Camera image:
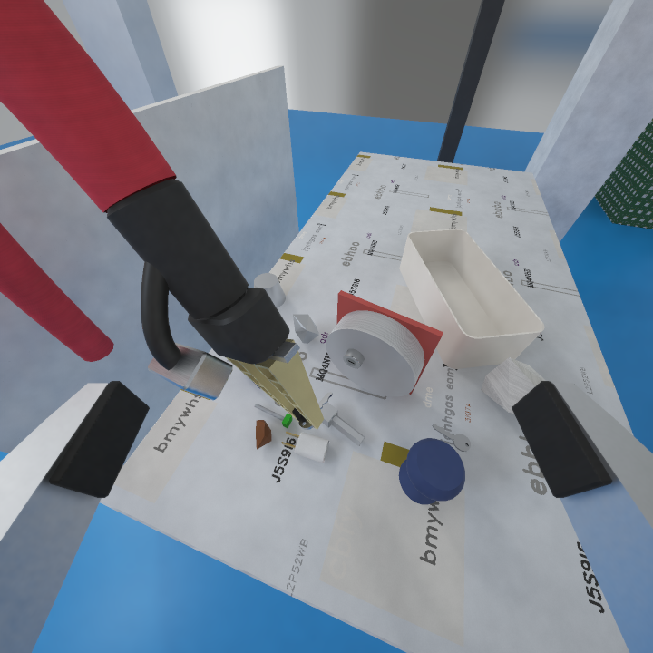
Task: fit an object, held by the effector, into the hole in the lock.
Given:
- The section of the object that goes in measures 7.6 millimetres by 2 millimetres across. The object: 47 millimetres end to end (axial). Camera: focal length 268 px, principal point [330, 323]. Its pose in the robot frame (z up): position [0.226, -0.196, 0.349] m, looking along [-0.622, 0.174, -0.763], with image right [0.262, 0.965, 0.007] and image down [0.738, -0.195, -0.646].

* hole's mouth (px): [351, 362]
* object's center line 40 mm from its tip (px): [307, 421]
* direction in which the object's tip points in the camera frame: [0.62, -0.60, 0.51]
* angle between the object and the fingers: 87°
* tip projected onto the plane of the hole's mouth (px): [351, 362]
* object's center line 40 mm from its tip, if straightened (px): [311, 424]
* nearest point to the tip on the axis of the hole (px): [331, 392]
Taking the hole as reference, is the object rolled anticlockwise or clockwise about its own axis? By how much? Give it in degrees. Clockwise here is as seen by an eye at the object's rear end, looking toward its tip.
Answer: Unclear from this view: somewhere between 7° clockwise and 58° anticlockwise. A closer look or another angle would help.
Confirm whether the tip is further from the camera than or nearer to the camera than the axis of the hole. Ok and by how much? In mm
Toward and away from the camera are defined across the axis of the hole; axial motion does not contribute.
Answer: Unclear from this view: somewhere between 2.0 mm nearer and 9.0 mm further. A closer look or another angle would help.
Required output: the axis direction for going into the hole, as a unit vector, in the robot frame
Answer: [-0.69, 0.72, 0.00]
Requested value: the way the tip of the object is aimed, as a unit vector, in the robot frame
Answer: [-0.60, 0.80, 0.01]
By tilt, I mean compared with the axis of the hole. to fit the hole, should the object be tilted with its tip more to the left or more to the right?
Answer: left
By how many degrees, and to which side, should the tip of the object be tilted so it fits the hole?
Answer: 7° to the left
